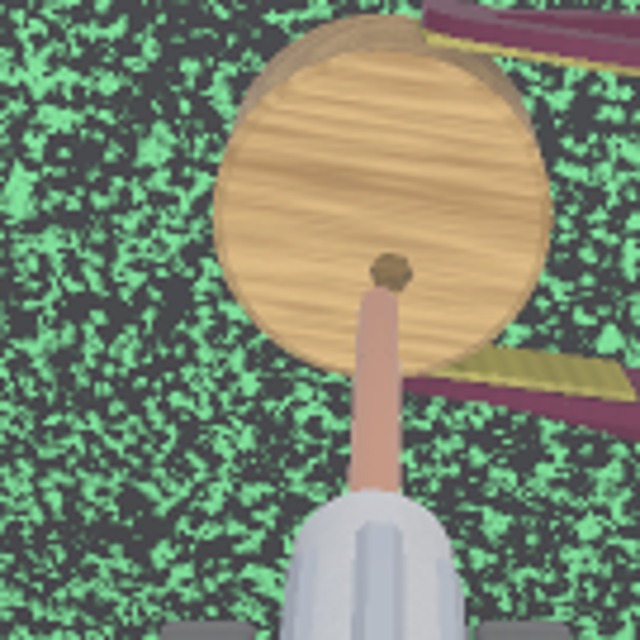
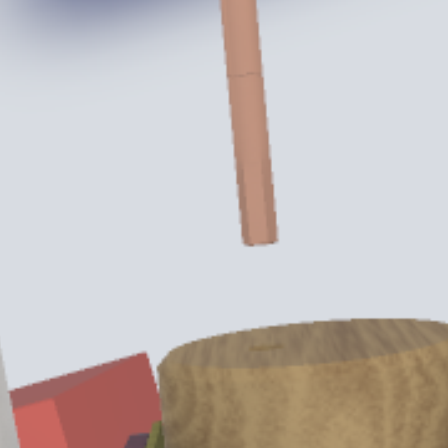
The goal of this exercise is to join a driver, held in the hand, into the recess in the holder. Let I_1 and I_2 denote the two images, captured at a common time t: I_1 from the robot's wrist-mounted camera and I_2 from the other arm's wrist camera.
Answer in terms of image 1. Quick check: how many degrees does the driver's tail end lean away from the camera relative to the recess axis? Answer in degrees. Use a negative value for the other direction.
0
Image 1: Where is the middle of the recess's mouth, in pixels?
(391, 272)
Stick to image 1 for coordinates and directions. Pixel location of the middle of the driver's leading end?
(378, 303)
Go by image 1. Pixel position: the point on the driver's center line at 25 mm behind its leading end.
(376, 390)
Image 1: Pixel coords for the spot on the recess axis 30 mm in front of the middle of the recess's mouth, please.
(390, 368)
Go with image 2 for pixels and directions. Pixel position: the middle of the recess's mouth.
(266, 347)
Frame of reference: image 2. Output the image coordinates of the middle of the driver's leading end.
(260, 244)
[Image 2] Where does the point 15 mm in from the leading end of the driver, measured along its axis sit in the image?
(249, 119)
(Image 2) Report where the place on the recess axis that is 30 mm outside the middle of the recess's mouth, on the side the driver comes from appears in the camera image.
(243, 97)
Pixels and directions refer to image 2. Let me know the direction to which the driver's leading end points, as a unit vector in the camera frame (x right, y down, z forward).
[0.09, 0.99, 0.06]
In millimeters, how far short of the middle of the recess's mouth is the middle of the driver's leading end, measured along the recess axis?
12.3 mm
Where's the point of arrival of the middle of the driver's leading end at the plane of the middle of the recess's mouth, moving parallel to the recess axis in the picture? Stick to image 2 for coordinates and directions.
(270, 345)
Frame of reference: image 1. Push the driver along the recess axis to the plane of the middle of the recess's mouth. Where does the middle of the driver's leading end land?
(379, 267)
